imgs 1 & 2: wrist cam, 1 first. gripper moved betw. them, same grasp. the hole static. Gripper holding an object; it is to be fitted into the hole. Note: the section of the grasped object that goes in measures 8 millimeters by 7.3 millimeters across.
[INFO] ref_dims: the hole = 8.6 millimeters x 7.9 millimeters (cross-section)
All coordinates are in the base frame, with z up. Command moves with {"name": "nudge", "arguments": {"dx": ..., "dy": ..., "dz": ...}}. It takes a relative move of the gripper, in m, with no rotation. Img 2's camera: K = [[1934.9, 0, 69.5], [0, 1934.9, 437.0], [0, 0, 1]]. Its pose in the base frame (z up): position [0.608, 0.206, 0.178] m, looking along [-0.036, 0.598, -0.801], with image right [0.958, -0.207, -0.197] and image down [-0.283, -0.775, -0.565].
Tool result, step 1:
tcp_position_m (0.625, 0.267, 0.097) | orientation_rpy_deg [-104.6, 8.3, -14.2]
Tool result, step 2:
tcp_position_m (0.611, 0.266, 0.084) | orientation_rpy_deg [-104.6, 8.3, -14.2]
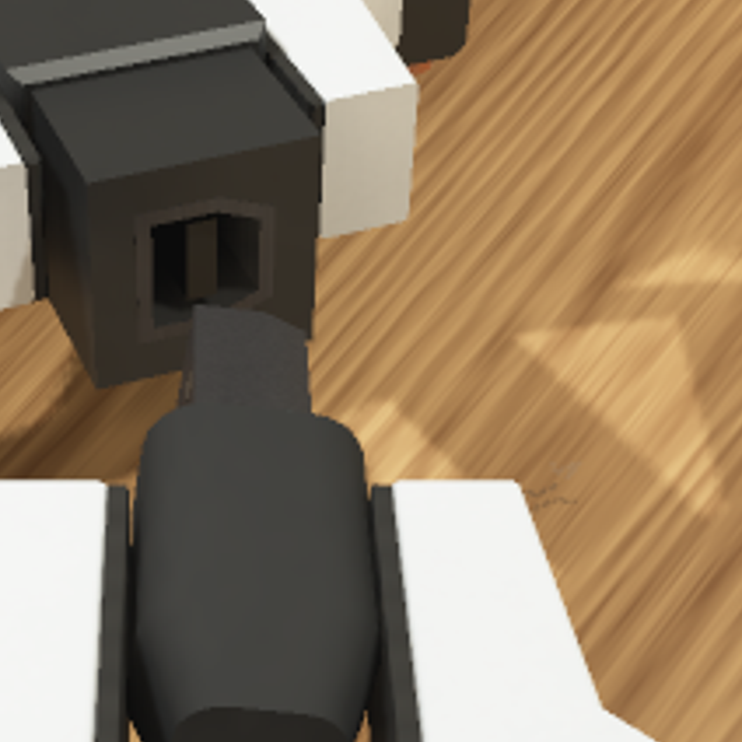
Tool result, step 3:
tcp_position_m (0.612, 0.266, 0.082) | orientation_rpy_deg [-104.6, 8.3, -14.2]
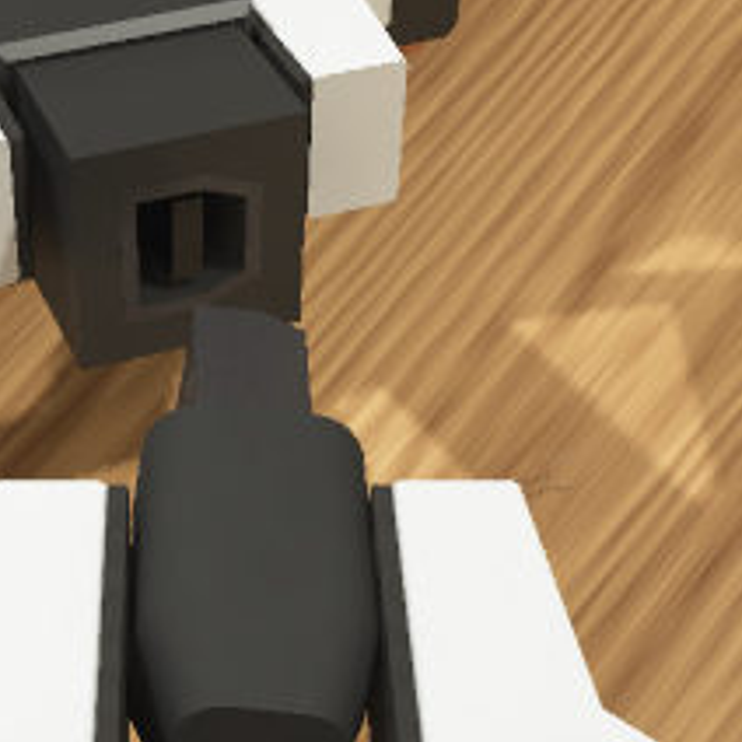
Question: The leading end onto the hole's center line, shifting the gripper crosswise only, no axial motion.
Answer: {"name": "nudge", "arguments": {"dx": 0.001, "dy": 0.000, "dz": 0.001}}
